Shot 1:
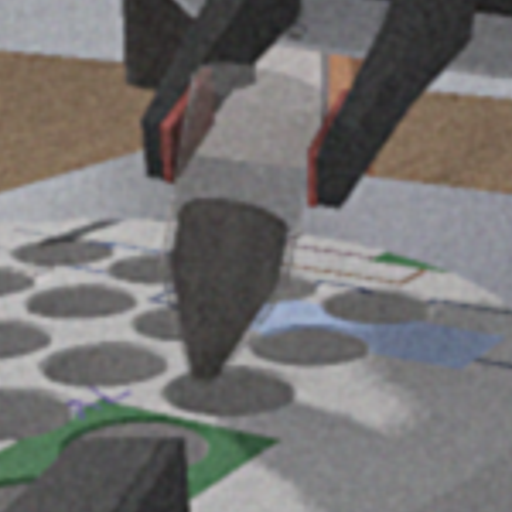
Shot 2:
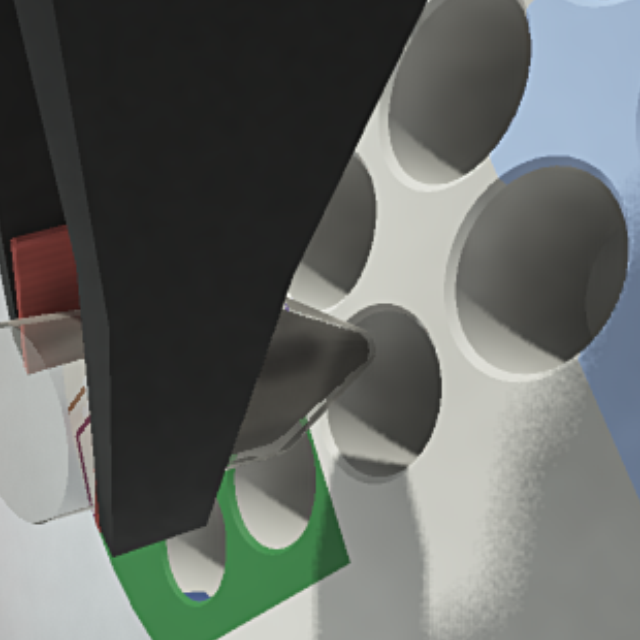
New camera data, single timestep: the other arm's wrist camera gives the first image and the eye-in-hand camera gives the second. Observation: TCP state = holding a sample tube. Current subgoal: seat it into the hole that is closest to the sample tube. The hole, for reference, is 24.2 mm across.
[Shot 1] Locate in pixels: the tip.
(202,377)
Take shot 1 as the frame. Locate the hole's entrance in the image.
(231,390)
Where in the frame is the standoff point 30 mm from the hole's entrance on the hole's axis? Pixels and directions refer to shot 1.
(227,234)
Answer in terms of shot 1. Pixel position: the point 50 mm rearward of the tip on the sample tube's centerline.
(253,128)
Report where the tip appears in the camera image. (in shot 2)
(359,348)
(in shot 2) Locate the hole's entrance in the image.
(374,394)
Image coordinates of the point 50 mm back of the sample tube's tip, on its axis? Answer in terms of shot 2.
(71,412)
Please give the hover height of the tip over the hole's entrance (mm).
0.9 mm
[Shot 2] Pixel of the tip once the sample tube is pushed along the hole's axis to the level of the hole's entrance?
(364,348)
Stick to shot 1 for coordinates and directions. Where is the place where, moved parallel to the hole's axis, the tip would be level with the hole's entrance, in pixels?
(203,381)
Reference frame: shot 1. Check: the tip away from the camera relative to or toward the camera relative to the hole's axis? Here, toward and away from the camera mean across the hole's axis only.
away
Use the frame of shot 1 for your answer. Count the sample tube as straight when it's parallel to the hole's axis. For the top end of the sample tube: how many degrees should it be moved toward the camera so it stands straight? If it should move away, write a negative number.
-8°
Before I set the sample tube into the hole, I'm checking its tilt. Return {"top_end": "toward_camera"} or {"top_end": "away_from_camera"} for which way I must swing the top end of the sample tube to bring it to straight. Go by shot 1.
{"top_end": "away_from_camera"}
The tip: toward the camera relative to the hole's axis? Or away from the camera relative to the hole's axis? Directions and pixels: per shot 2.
away
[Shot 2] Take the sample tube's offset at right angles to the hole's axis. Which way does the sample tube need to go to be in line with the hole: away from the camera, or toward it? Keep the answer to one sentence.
It needs to go toward the camera.
